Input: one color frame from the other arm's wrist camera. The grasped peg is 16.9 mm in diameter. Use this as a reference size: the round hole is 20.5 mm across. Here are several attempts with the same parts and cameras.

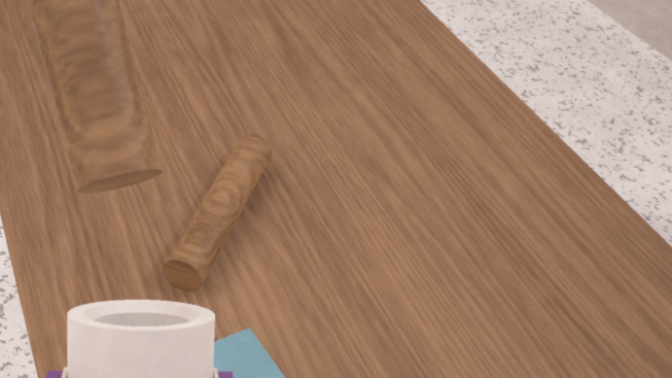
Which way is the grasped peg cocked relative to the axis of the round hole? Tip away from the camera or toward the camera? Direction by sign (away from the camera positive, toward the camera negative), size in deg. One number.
-10
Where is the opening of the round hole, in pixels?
x=141, y=313

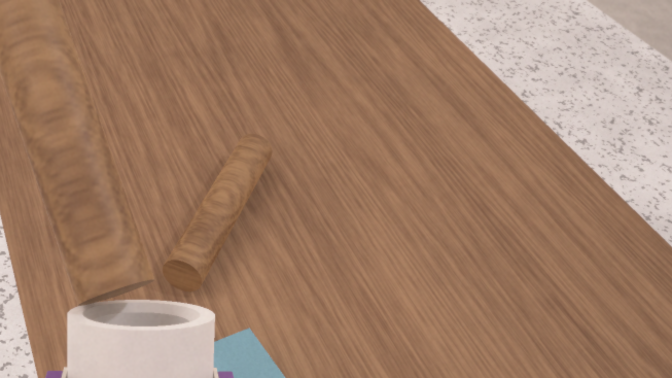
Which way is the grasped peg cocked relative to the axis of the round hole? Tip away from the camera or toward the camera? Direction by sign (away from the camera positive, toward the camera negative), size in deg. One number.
-15
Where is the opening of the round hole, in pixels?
x=141, y=313
